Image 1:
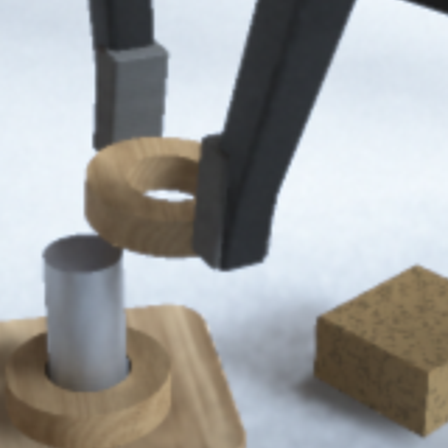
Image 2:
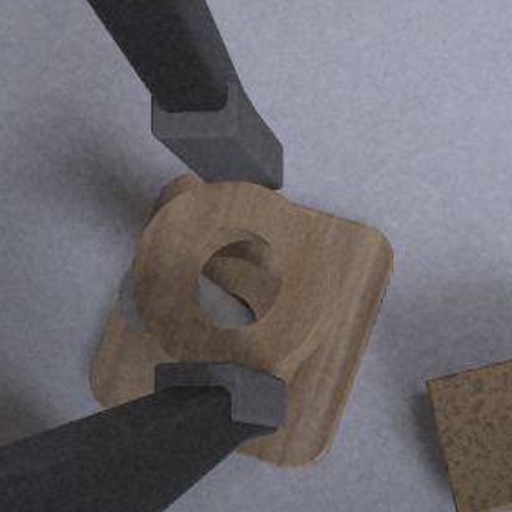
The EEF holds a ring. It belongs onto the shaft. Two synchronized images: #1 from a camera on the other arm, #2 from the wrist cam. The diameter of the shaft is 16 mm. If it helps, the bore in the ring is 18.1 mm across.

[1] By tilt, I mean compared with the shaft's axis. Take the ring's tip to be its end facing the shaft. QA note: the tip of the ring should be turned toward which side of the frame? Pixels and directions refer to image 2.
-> Right
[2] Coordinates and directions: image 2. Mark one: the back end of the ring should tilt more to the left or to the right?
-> left
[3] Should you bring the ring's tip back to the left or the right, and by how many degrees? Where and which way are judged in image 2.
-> The right, 3°
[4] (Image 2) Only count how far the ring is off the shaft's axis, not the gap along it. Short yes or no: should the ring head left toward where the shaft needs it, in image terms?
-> Yes
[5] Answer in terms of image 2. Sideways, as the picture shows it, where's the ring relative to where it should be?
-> Too far right
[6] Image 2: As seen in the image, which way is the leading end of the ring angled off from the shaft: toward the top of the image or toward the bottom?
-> top
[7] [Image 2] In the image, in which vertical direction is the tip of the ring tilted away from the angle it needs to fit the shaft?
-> Up
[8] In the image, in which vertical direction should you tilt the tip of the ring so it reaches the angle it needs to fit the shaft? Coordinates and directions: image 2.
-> Down
